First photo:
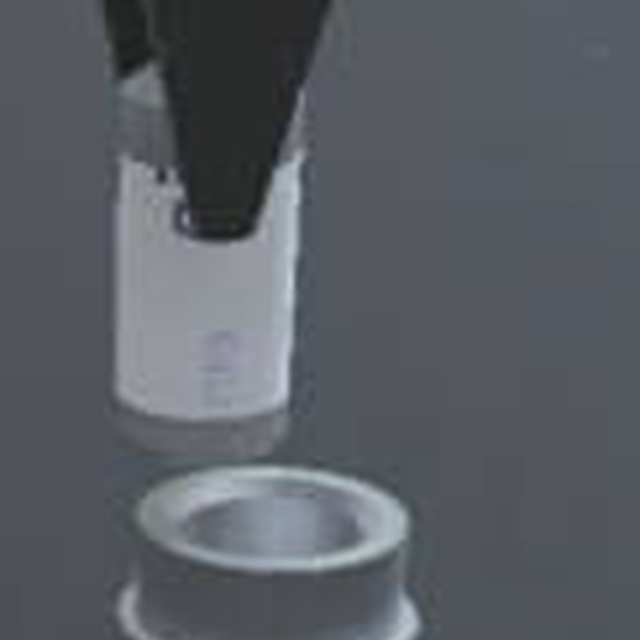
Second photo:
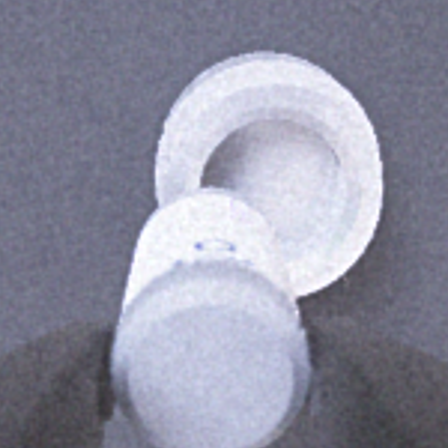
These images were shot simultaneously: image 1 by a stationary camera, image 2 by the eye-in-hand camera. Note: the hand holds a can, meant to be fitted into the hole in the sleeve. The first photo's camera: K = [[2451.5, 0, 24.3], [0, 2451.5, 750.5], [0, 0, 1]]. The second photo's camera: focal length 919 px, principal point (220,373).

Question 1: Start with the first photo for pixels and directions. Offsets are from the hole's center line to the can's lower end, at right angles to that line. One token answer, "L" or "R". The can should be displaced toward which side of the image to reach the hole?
R
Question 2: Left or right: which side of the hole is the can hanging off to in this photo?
left
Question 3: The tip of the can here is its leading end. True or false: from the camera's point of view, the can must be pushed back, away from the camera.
False
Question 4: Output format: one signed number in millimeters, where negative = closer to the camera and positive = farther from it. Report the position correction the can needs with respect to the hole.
-7.7
